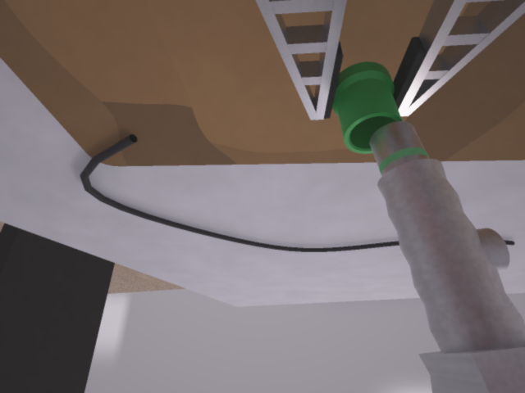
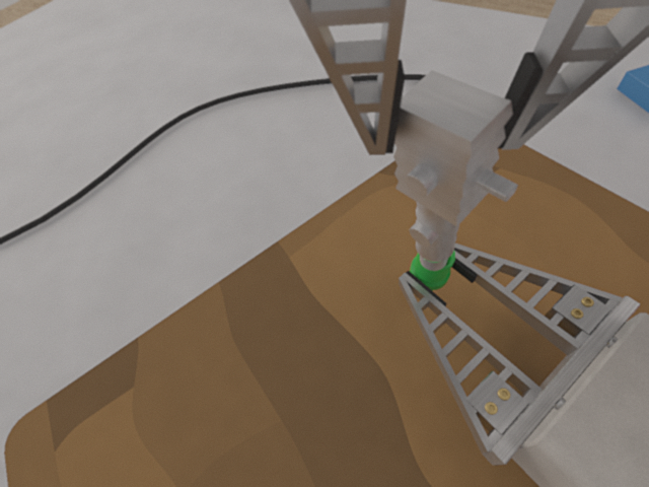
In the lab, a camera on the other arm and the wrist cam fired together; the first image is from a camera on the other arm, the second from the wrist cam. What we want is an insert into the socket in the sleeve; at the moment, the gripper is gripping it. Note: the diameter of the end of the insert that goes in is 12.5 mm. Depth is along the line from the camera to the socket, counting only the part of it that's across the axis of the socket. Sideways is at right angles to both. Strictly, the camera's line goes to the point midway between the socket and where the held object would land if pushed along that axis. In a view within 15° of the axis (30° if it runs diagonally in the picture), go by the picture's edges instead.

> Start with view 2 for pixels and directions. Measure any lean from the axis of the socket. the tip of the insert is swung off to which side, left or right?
right

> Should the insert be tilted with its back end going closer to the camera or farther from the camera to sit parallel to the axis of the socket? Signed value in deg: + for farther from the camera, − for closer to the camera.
4

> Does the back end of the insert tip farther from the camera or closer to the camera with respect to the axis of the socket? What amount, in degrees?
closer, 4°

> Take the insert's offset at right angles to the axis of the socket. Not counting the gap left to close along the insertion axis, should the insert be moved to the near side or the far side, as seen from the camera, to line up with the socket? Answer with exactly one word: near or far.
far

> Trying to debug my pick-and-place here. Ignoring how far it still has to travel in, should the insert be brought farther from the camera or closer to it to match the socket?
Farther
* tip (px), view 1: [390, 135]
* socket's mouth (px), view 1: [373, 134]
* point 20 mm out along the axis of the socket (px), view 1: [389, 189]
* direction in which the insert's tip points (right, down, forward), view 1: [-0.10, -0.85, 0.51]
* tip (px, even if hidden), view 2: [433, 259]
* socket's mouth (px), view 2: [436, 253]
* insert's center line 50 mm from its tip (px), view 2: [439, 198]
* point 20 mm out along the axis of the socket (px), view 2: [445, 232]
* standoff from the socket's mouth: 0.0018 m
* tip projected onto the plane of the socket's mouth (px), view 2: [432, 260]
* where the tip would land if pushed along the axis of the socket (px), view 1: [389, 131]

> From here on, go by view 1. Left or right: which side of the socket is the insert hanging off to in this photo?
right

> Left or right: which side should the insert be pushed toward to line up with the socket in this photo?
left
